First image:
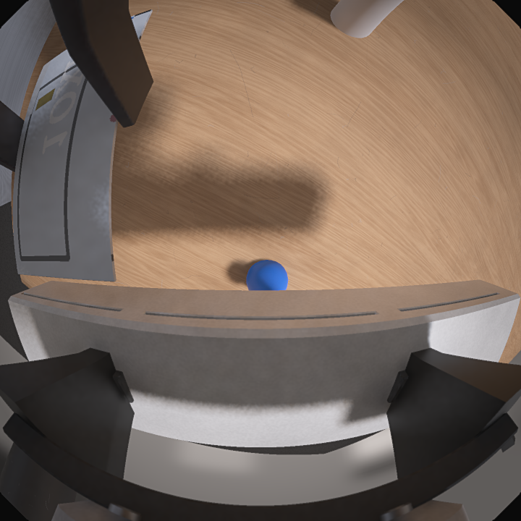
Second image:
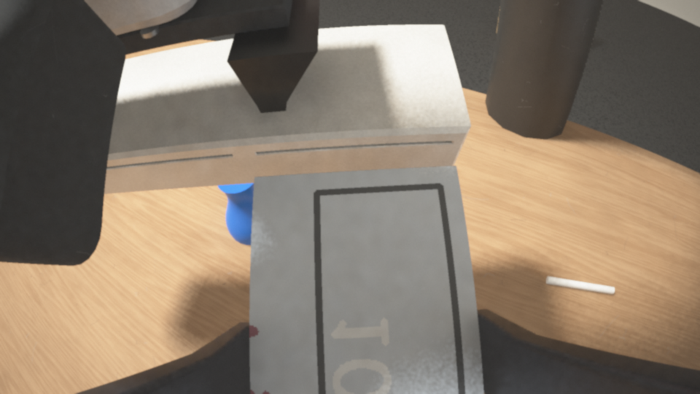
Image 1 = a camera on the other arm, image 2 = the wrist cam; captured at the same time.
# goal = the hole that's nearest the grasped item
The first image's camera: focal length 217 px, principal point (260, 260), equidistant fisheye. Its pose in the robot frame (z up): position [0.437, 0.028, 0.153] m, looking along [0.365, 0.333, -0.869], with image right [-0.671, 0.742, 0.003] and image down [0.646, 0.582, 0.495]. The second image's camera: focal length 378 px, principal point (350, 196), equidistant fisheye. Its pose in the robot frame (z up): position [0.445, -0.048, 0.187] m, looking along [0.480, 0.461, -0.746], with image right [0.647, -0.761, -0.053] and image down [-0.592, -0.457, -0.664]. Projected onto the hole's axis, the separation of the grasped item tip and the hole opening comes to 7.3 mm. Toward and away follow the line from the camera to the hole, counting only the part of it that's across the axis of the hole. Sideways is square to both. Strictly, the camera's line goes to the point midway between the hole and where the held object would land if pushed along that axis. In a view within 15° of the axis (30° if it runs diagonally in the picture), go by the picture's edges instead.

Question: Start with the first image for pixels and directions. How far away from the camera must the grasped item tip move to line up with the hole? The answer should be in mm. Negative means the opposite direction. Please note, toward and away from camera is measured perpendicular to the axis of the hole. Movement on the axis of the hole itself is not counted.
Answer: +0.1
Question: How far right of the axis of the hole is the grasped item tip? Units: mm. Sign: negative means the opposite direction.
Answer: 0.0
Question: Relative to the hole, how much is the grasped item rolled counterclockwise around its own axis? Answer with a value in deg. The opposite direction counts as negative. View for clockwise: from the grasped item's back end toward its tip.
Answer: 0
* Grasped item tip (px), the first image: (53, 277)
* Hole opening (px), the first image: (58, 300)
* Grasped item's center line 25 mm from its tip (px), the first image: (48, 192)
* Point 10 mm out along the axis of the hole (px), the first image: (52, 268)
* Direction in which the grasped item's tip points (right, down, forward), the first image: [0.00, 0.98, 0.18]
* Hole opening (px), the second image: (354, 147)
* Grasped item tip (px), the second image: (355, 171)
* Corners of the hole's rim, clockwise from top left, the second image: (258, 152), (449, 141), (448, 143), (260, 154)
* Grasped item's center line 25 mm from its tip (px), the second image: (360, 265)
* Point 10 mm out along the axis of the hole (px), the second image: (356, 180)
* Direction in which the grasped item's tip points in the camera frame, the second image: [-0.04, -0.92, 0.38]
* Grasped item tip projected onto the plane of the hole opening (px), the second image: (354, 146)
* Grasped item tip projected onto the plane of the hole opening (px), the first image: (58, 300)
